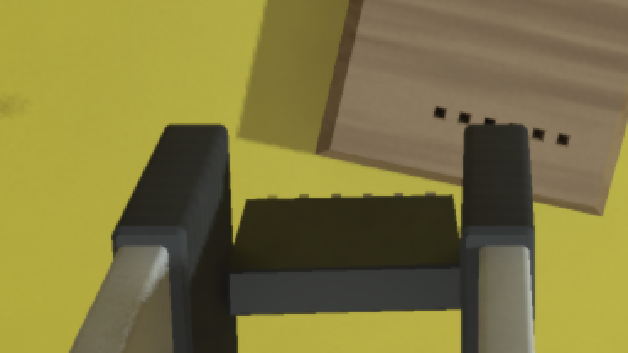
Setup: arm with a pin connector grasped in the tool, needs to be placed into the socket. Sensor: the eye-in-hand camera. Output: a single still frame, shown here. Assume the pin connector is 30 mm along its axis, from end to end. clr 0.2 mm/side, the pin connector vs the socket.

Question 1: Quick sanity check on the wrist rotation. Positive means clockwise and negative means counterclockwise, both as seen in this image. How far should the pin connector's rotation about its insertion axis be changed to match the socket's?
13°

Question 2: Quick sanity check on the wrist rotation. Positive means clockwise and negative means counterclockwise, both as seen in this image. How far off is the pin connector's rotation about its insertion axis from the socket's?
-13°
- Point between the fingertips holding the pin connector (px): (349, 249)
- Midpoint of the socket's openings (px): (501, 126)

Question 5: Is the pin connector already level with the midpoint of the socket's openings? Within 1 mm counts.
No
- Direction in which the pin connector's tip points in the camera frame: [-0.06, -0.14, 0.99]

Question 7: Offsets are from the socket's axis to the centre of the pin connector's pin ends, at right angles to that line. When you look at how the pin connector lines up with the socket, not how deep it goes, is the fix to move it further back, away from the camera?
Yes

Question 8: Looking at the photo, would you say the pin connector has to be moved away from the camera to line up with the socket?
Yes
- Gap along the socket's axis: 43 mm
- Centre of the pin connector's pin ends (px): (351, 197)

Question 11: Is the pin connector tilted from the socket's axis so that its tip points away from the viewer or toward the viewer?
Away
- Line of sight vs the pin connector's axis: 16°
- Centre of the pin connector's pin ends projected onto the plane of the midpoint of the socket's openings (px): (367, 86)

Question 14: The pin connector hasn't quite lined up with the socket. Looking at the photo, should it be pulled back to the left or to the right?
It should be pulled back to the right.

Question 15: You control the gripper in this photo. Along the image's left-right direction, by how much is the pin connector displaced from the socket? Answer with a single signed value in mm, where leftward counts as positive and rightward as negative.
+18 mm

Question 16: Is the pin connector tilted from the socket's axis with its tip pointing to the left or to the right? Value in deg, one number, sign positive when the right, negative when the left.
-2
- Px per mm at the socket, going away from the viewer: 6.9
